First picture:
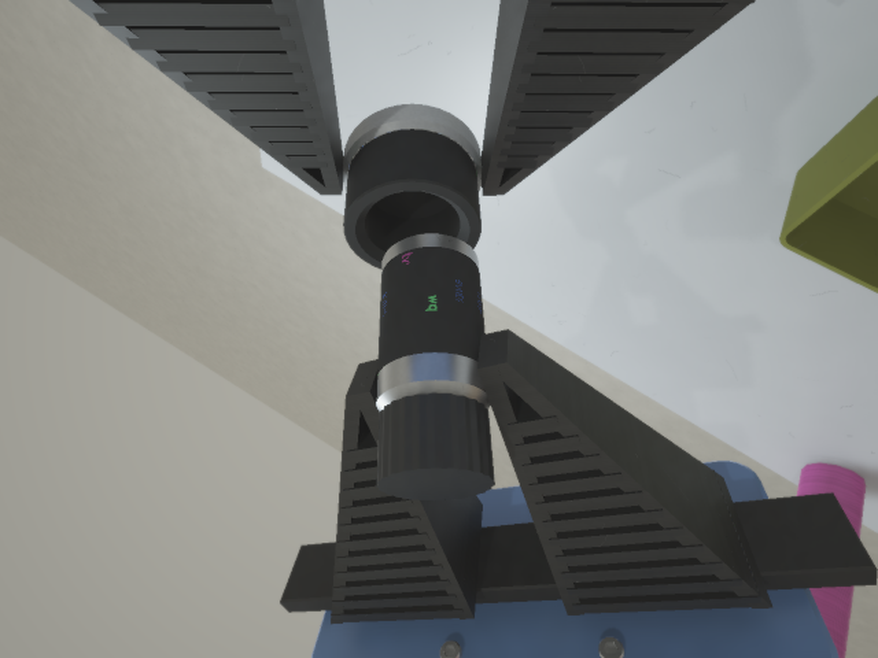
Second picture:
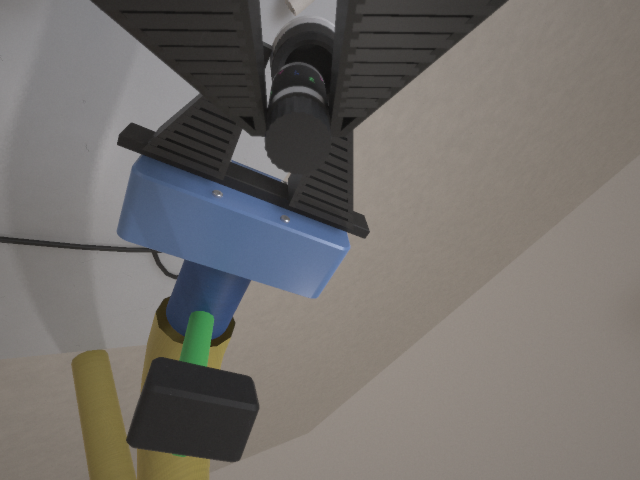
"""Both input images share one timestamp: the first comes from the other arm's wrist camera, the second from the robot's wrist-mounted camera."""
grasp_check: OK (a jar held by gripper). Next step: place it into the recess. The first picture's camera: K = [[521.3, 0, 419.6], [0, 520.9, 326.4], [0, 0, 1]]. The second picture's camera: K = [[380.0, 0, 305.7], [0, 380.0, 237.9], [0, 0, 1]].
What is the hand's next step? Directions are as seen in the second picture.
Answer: Shift the jar 5 mm right and 2 mm towards the camera. Then slide it straight in.
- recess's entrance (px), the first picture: (412, 233)
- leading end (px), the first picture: (430, 259)
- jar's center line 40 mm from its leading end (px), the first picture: (434, 443)
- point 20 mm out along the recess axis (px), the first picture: (412, 306)
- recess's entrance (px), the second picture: (310, 75)
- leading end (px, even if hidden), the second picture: (298, 88)
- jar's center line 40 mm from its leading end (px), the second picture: (298, 134)
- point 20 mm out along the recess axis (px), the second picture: (311, 92)
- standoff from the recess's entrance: 11 mm
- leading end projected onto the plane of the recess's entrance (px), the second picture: (298, 80)
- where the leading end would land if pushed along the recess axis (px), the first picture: (429, 222)
